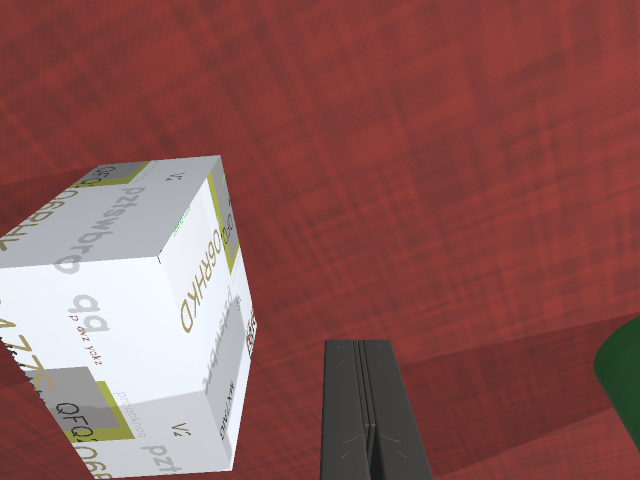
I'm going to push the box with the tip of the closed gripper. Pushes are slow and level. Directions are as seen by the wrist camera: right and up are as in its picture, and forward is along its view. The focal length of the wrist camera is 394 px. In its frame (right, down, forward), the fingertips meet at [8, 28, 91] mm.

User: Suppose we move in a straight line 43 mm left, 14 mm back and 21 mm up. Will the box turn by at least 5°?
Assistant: Yes
